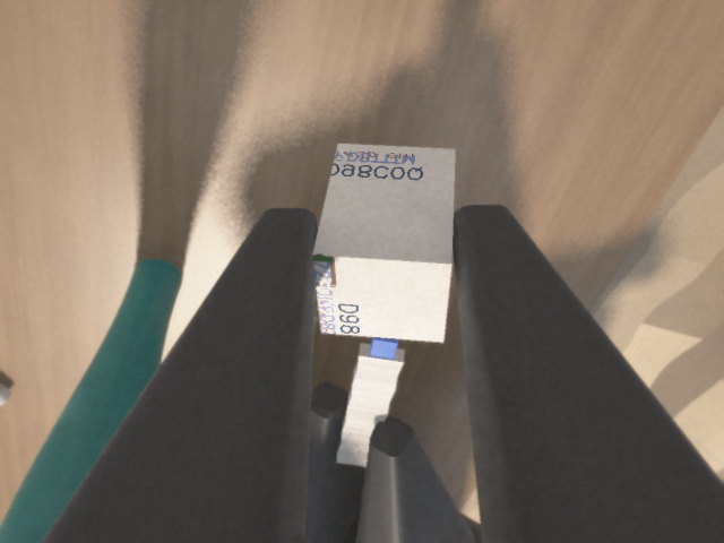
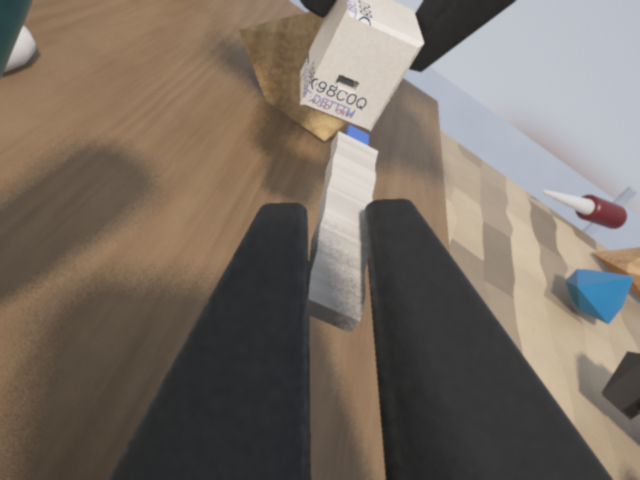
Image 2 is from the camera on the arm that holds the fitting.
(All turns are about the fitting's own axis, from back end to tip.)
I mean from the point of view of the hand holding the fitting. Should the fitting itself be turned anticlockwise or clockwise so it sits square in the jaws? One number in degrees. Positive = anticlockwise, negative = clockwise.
28
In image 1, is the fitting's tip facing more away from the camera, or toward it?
Toward
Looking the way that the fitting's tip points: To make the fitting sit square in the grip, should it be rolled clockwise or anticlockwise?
Anticlockwise
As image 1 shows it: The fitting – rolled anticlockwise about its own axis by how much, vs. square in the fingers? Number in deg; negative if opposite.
28
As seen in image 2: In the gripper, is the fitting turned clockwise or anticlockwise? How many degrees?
28° clockwise
